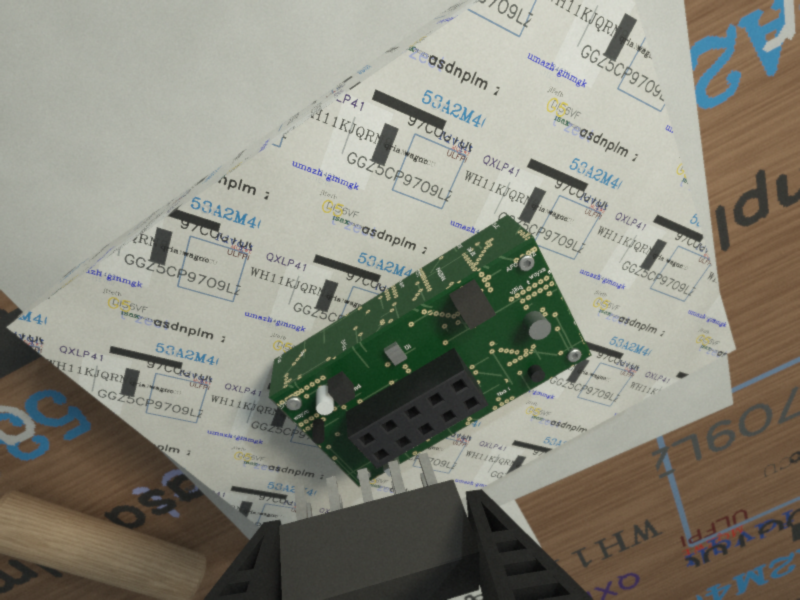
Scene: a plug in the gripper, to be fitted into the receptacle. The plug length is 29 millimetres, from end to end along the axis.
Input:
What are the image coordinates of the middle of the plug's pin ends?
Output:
(364, 481)
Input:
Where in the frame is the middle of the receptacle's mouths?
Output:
(419, 422)
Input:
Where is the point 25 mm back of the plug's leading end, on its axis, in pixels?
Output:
(384, 578)
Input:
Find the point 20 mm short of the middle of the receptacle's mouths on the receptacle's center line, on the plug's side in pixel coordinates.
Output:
(433, 473)
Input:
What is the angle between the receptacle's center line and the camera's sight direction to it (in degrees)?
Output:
42 deg
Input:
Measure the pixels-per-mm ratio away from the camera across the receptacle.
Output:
2.6
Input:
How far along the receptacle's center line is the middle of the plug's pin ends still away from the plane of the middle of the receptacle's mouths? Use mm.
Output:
19 mm
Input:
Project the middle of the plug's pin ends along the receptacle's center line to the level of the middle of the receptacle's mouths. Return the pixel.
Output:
(359, 430)
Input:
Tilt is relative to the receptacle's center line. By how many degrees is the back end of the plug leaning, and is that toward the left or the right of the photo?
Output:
4°, toward the right.
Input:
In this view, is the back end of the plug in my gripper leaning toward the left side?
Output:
No
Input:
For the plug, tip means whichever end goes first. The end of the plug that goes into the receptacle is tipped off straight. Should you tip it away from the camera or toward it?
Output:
away
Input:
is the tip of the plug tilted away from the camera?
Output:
no
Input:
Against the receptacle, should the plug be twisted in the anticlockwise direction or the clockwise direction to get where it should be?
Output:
anticlockwise
